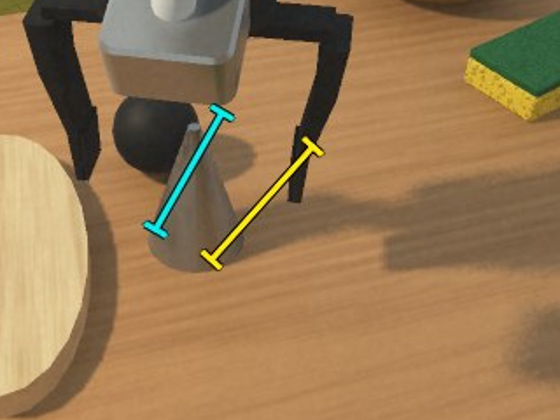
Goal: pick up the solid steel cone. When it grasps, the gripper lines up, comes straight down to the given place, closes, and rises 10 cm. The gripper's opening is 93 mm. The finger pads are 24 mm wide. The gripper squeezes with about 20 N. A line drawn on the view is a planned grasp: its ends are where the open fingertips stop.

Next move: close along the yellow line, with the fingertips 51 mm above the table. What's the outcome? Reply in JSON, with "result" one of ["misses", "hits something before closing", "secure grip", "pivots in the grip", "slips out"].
{"result": "misses"}
